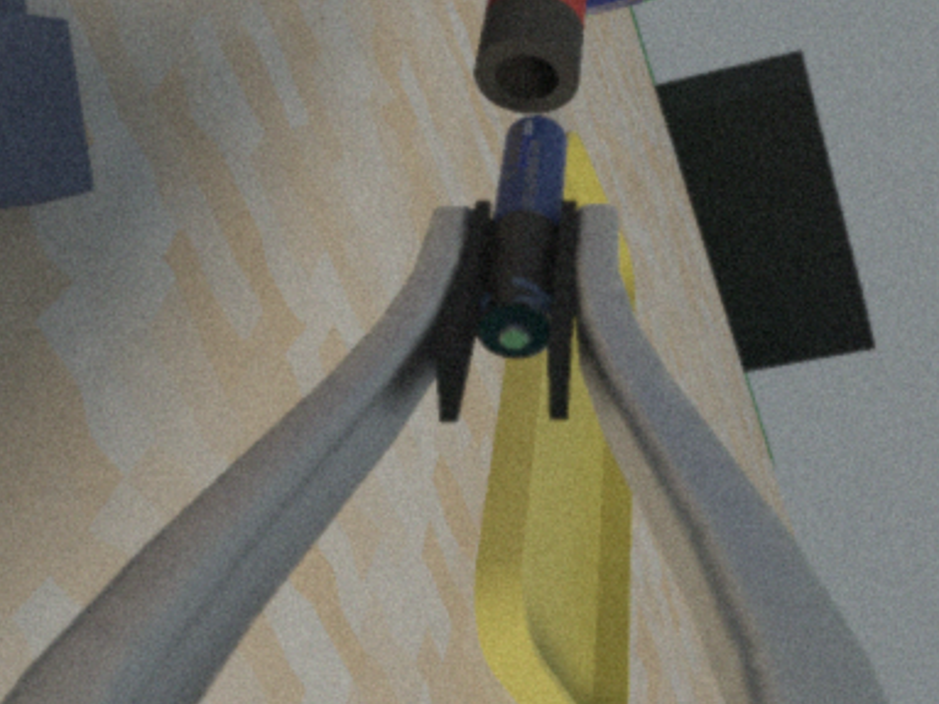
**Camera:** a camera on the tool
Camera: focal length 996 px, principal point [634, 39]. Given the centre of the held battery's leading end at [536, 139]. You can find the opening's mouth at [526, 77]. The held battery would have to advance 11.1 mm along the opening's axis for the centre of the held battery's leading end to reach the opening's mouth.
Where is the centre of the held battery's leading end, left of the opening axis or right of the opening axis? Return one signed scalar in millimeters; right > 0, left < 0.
3.0

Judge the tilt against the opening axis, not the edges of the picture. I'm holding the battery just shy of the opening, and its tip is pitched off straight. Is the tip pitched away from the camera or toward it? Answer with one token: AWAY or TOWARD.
AWAY

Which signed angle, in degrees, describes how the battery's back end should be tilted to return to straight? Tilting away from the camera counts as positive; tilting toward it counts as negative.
+14°

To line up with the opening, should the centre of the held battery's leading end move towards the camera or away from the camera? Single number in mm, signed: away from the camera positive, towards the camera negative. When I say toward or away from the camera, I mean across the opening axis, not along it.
-3.3

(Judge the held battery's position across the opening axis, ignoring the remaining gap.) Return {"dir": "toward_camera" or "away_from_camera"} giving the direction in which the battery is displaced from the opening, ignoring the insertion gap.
{"dir": "away_from_camera"}

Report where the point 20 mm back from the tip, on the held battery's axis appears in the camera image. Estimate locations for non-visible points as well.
[528, 215]

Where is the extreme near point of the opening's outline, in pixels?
[529, 55]

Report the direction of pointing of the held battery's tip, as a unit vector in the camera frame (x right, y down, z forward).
[-0.02, -0.48, 0.88]

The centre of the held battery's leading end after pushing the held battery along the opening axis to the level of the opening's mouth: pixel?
[541, 93]
